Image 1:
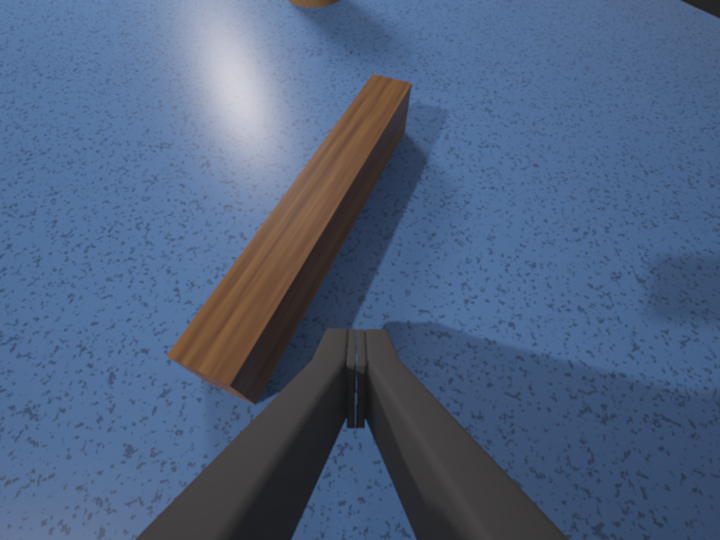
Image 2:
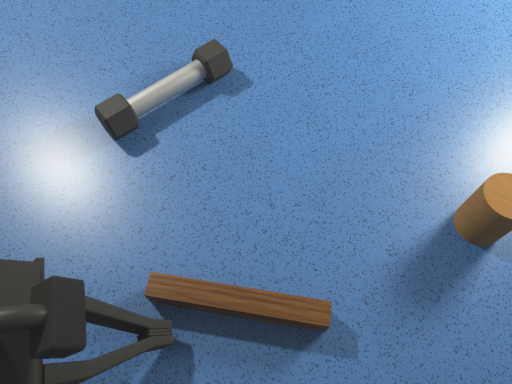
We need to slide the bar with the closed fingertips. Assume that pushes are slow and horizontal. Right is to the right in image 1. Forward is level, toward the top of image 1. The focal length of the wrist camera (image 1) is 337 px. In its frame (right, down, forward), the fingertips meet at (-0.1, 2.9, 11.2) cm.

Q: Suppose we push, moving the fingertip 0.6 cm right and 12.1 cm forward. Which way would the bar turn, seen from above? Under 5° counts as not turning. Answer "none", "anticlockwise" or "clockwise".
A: anticlockwise
